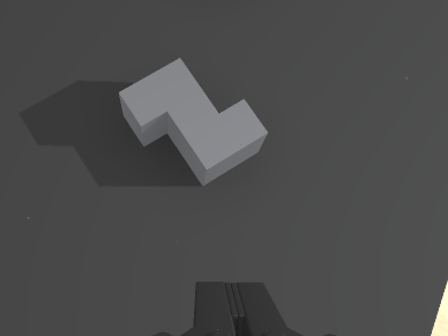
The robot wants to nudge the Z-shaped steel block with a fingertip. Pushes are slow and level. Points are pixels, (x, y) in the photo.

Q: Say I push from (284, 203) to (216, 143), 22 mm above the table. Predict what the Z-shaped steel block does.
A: It slides along with almost no turn.
